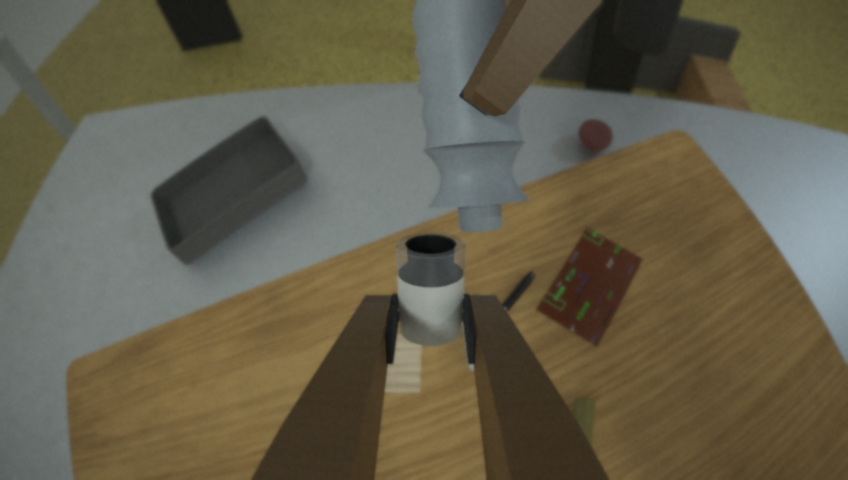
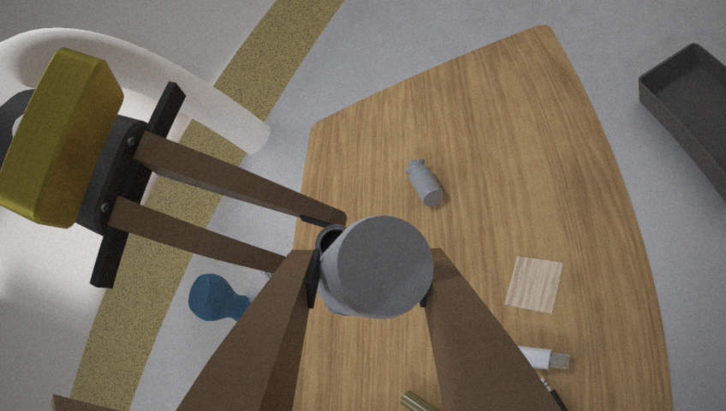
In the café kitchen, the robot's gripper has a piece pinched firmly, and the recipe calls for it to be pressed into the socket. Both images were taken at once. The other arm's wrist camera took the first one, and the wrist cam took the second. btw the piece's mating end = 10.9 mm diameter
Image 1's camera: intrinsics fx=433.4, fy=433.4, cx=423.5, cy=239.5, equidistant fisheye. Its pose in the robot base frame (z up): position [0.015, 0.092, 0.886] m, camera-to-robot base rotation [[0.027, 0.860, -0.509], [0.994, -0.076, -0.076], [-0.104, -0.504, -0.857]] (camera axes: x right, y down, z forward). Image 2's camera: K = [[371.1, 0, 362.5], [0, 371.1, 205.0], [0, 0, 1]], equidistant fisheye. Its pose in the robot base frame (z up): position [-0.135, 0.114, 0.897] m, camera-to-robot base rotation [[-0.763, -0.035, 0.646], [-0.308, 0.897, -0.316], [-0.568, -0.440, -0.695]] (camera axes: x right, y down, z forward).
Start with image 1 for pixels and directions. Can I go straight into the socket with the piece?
No. Tilt the piece's rear end 6° to the right and 12° nearer to the camera, pivoting on its tip. Move the piece 12 mm to the left and 7 mm nearer to the camera. Then guide it straight in.
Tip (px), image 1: [481, 228]
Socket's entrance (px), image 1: [430, 243]
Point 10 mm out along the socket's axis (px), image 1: [430, 203]
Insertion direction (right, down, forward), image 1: [0.01, 0.93, 0.37]
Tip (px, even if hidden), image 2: [342, 281]
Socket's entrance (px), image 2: [335, 244]
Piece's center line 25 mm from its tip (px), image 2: [356, 276]
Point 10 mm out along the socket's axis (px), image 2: [333, 241]
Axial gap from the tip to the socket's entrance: 1 mm
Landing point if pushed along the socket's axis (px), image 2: [342, 281]
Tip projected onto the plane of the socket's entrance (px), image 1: [480, 233]
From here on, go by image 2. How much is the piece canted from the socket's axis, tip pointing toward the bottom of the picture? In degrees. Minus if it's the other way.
1
